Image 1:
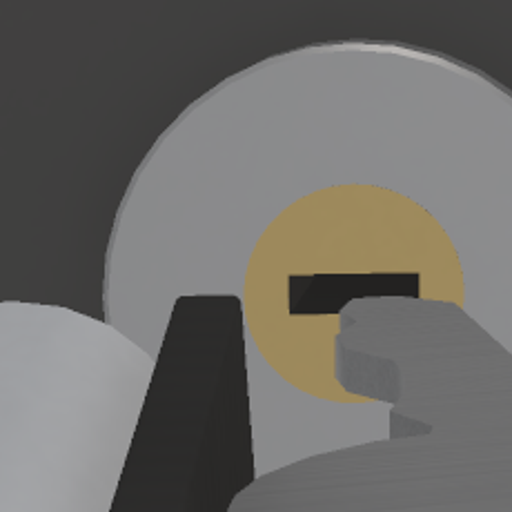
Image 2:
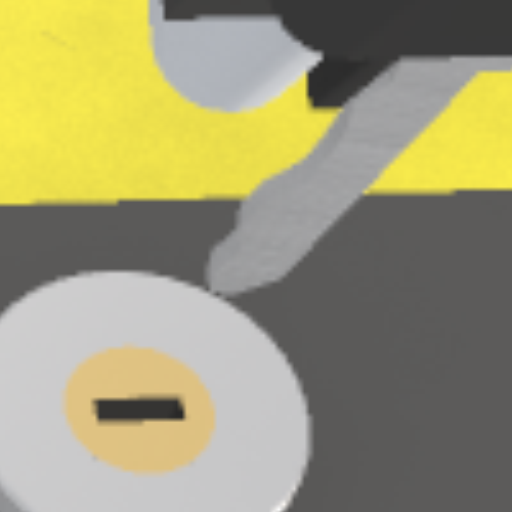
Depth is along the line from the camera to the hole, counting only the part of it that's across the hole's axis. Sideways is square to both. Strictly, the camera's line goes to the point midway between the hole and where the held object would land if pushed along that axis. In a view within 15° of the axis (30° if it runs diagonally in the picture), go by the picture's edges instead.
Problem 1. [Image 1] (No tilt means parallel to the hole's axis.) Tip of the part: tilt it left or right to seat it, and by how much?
Right by 15°

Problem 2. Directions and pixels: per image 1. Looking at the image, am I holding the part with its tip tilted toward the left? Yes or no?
Yes

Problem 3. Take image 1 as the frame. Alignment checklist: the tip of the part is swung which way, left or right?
left

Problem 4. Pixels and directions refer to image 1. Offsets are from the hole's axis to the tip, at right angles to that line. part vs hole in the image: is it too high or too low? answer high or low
high

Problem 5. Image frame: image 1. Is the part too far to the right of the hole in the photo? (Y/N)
Y
